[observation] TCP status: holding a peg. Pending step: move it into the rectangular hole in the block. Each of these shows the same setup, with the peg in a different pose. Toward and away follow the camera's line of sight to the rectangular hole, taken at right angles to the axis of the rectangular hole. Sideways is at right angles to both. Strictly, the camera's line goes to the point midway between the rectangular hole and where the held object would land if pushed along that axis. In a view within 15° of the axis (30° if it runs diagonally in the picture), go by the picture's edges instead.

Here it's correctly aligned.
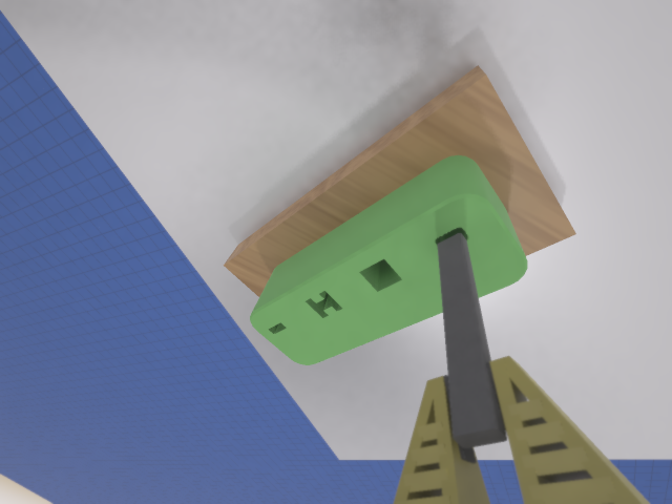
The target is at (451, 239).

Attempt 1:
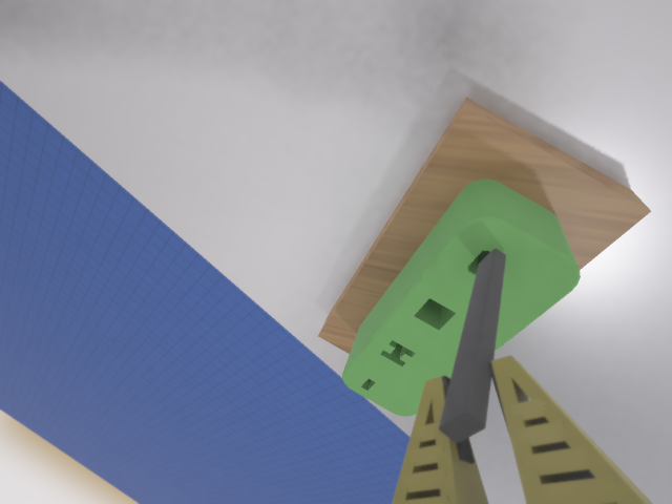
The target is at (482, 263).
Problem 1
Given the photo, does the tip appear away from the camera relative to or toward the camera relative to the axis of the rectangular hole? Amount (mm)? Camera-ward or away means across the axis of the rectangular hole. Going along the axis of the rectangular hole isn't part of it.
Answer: toward, 2.6 mm
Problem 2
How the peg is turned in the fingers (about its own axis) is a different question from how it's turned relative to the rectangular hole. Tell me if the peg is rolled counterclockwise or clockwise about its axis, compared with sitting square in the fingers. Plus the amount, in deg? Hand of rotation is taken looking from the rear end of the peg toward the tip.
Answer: counterclockwise, 24°
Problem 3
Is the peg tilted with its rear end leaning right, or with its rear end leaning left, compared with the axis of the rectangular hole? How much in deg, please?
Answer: left, 7°
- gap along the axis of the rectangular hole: 2.1 mm

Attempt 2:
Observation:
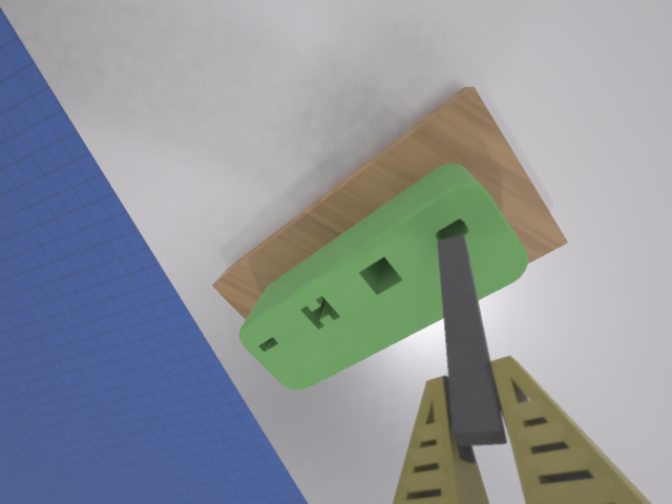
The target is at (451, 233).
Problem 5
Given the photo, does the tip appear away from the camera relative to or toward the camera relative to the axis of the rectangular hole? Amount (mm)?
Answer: away, 2.3 mm
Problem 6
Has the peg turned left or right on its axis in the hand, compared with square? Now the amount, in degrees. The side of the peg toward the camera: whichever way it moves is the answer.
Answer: right, 14°
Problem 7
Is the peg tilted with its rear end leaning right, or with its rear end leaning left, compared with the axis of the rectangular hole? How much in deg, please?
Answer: left, 7°
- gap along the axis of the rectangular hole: 3.6 mm

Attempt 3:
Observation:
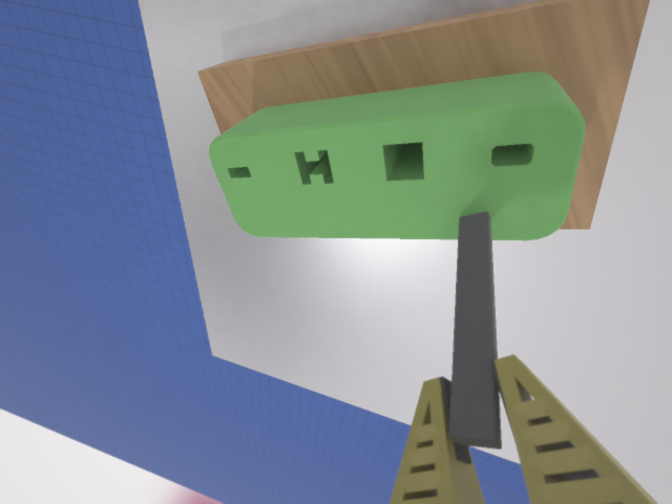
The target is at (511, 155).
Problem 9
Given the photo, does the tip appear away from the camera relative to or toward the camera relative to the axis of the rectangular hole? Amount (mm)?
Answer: away, 20.4 mm
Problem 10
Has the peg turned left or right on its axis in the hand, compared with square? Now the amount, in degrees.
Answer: right, 13°
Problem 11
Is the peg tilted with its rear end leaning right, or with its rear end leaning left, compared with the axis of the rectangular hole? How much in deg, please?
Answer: left, 1°
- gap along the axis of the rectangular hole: 1.3 mm
